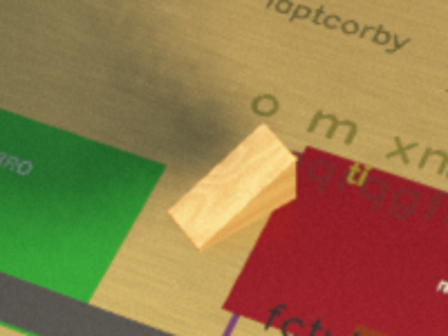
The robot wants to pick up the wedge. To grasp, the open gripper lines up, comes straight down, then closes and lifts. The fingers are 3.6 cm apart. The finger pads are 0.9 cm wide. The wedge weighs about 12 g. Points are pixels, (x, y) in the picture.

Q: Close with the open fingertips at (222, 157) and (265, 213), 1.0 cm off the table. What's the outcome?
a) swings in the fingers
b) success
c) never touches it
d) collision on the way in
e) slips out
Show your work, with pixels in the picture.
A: Way in: clear.
The fingers overlap it by 1.2 cm from their tips.
Width at the pads: 2.4 cm
Once gripped, the pads press on it head-on.
Weight: about 12 g
Center of mass: (244, 186), 0.1 cm horizontally from the middle of where it's gripped
The pads can hold that.
Answer: b
